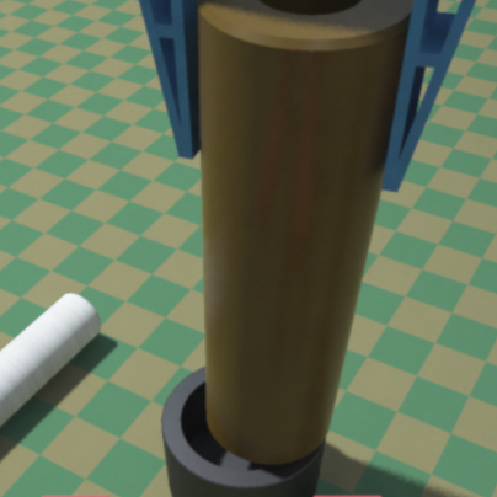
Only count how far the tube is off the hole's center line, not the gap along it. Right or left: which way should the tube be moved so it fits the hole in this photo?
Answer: left
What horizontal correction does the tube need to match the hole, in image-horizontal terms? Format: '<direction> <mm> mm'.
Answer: left 7.3 mm
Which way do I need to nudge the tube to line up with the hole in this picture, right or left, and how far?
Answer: Left, 7.3 mm
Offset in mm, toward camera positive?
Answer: -1.0 mm
